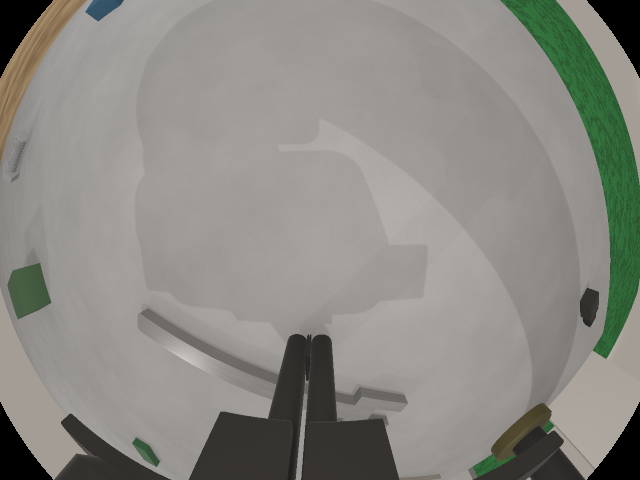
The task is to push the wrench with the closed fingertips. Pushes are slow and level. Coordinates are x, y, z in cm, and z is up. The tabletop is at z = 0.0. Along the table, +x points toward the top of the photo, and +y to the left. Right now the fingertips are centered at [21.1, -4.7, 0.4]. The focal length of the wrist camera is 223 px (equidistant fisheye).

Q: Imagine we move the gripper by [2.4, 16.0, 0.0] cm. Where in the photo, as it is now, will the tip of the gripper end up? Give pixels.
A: [86, 276]

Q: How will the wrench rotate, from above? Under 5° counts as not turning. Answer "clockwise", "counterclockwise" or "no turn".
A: no turn
